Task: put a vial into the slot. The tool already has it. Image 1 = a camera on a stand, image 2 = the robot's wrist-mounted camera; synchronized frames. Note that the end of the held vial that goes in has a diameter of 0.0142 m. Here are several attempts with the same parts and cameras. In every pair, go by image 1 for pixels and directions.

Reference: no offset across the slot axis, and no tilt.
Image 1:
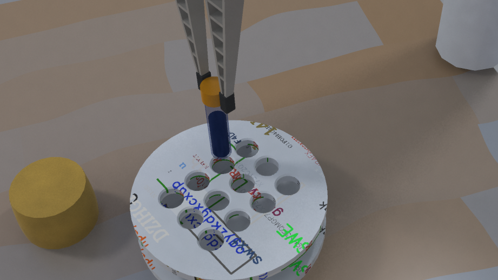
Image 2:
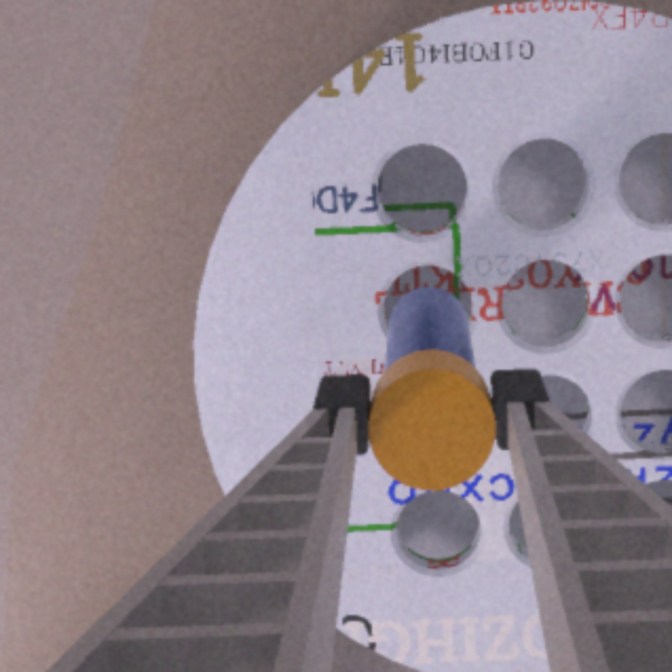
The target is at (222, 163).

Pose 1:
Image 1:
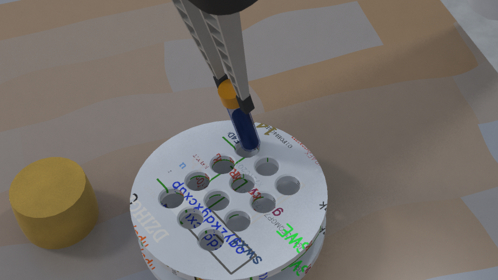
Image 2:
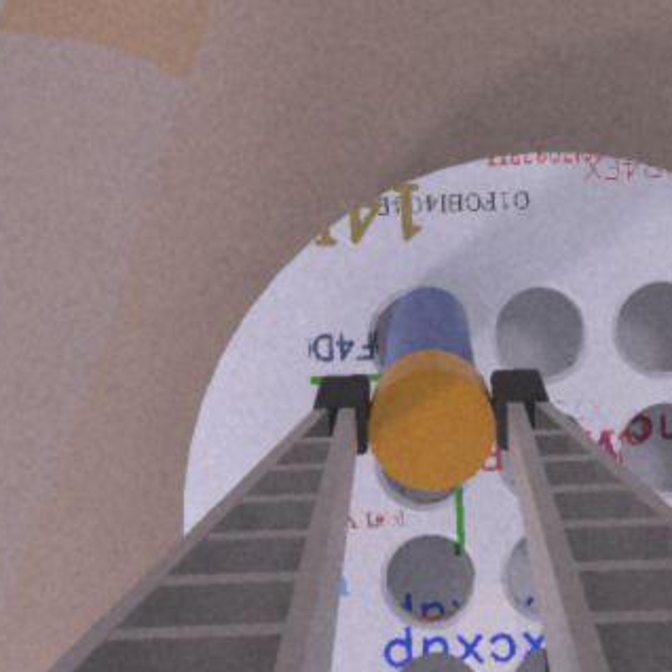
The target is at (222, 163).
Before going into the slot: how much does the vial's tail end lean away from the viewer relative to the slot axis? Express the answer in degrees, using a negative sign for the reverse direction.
-5.8
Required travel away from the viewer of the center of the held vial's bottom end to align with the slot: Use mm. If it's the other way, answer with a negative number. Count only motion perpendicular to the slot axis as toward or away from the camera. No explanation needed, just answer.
-13
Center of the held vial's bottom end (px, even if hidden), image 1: (251, 144)
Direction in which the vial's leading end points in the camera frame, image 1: [0.21, 0.56, 0.81]
